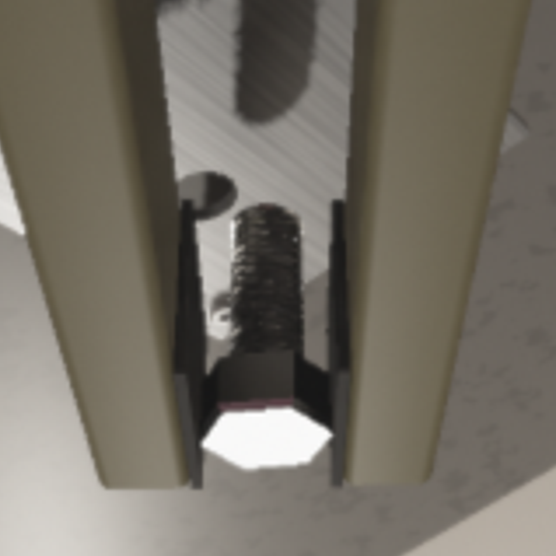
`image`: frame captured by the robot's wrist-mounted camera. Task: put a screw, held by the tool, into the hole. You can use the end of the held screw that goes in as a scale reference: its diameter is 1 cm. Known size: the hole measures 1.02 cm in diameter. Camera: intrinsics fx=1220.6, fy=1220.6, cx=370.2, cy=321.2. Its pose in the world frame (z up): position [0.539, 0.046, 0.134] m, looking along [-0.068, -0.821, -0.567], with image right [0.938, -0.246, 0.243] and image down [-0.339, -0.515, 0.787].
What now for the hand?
Swing the screw's back end 12 deg to the right, pivoting on its leading end. Move the screw 7.8 mm to the left. Then push it straight in.
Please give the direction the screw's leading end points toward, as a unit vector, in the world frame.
[0.20, -0.01, -0.98]
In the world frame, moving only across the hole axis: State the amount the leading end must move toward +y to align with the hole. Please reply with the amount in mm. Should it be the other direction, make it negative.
+1.4
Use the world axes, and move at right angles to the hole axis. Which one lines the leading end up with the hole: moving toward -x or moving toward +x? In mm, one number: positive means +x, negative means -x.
-7.7
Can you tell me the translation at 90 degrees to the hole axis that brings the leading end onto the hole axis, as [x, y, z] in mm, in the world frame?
[-7.7, 1.4, 0.0]
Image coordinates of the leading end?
[266, 223]
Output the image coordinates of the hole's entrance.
[202, 197]
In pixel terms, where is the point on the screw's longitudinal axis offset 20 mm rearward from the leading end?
[266, 347]
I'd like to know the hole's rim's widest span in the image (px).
73
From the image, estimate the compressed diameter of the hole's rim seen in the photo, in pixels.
49
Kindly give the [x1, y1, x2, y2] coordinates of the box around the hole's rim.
[165, 171, 238, 221]
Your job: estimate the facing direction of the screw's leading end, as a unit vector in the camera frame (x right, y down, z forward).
[-0.05, -0.83, 0.55]
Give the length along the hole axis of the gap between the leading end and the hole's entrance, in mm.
7.5
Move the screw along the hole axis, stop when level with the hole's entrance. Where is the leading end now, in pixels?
[256, 184]
